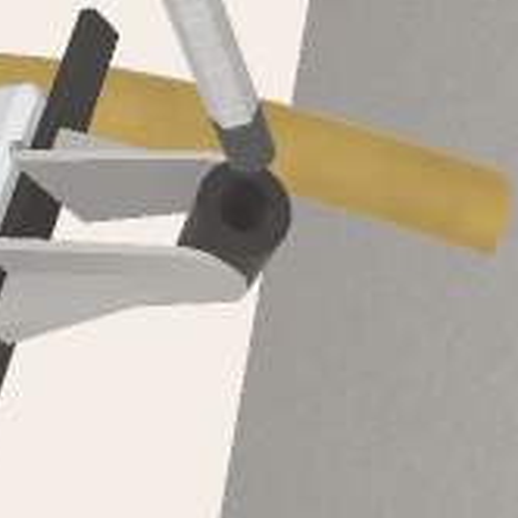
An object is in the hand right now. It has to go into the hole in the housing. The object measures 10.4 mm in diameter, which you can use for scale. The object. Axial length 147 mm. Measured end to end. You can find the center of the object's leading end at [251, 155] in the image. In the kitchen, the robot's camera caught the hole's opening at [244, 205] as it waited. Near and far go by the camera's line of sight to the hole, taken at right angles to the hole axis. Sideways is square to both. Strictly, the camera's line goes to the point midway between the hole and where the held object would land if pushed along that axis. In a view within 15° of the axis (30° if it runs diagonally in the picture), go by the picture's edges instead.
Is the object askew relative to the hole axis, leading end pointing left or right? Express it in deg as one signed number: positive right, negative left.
29
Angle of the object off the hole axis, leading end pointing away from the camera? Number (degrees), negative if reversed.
-5
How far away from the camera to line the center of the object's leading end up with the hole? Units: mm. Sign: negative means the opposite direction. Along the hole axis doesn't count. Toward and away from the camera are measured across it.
-5.0
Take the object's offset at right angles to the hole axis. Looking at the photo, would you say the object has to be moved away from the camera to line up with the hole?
No
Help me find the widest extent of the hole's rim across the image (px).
57 px
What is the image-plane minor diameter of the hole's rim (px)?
50 px
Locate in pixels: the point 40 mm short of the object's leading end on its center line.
[199, 19]
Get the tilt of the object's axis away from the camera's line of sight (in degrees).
39°
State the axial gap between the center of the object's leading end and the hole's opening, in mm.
13.1 mm
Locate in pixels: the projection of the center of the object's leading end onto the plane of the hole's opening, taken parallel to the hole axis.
[241, 177]
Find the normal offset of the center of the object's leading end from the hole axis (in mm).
6.0 mm
